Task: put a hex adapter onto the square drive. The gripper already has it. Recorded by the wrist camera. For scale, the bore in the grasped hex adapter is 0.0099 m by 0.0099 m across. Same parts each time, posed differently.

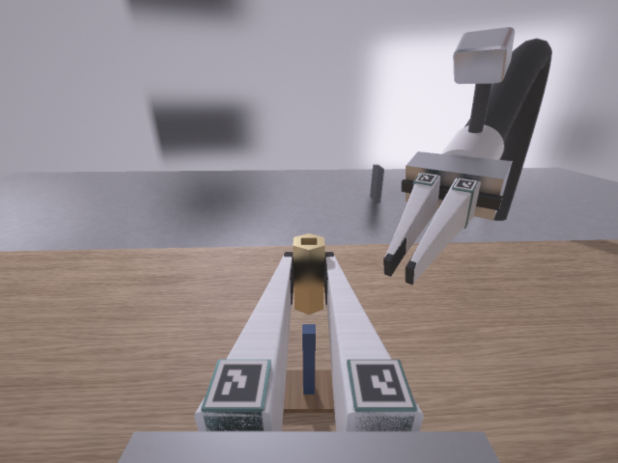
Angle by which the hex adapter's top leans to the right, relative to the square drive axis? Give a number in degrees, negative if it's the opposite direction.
0
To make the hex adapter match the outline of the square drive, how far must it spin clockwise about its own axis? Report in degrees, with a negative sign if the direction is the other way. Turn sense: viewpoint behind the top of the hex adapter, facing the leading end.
0
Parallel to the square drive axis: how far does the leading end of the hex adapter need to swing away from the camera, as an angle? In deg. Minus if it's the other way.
0
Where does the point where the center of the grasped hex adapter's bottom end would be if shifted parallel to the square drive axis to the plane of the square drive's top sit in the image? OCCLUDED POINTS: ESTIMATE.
[309, 328]

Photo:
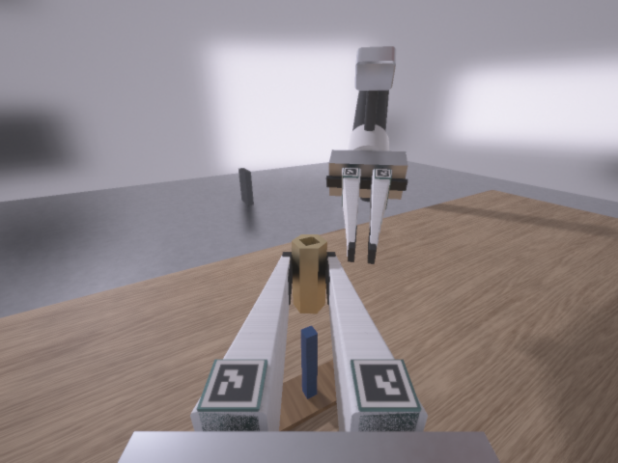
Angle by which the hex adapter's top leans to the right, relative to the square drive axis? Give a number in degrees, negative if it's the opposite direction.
1
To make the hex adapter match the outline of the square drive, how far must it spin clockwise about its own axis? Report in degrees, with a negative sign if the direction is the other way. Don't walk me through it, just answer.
0
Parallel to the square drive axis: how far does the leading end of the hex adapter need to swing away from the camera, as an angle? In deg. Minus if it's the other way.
0
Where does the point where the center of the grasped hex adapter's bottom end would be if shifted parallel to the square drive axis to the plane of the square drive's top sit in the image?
[309, 331]

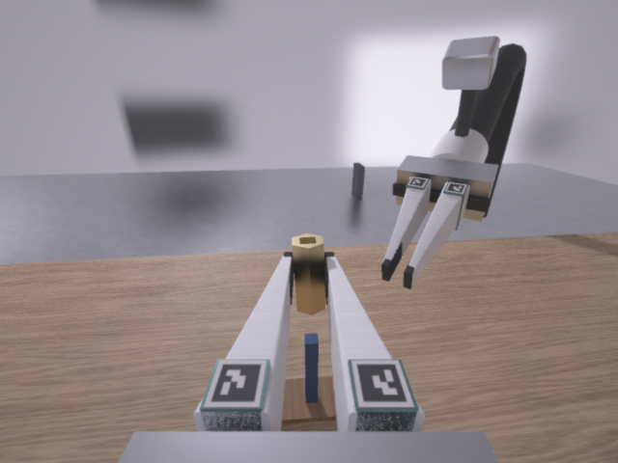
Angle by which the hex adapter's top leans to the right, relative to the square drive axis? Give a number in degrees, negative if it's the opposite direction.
-3
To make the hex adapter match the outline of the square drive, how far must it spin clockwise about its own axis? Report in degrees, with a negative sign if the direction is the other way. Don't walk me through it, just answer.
-1
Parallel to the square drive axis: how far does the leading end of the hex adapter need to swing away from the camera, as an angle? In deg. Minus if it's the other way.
3
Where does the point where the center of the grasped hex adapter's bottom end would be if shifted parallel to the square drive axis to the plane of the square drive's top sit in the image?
[310, 335]

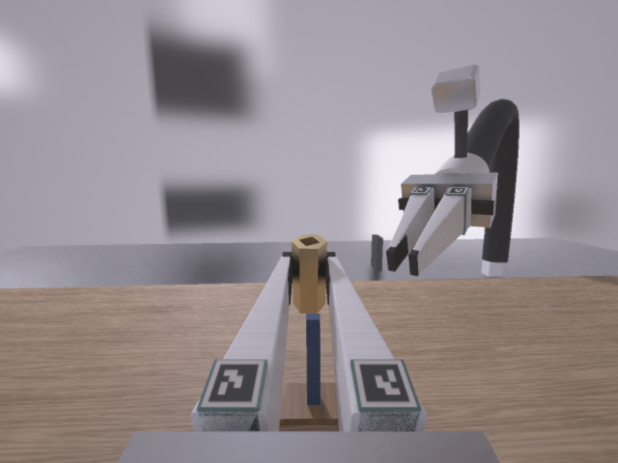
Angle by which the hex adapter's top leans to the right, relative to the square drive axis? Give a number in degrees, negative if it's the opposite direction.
1
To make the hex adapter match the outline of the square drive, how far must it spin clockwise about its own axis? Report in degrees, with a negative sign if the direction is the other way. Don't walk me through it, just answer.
28
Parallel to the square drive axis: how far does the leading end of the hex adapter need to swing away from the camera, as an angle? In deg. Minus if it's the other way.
-15
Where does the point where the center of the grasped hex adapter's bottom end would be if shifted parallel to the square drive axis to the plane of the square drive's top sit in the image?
[309, 315]

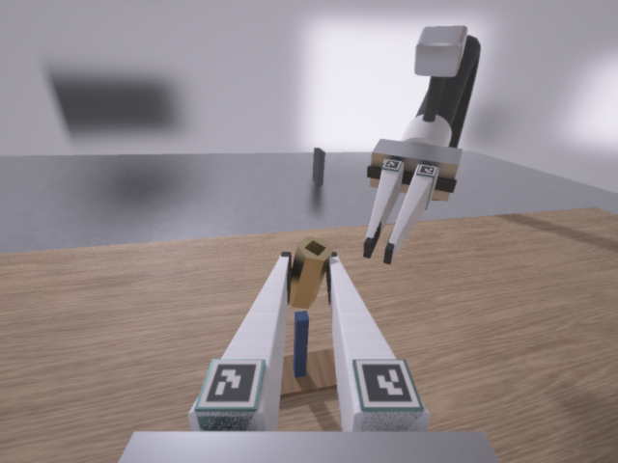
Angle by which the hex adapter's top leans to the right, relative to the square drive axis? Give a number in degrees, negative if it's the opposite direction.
9
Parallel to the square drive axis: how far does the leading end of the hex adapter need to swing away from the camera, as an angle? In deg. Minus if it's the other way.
-11
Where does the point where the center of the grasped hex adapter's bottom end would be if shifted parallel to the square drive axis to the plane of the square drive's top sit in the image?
[299, 315]
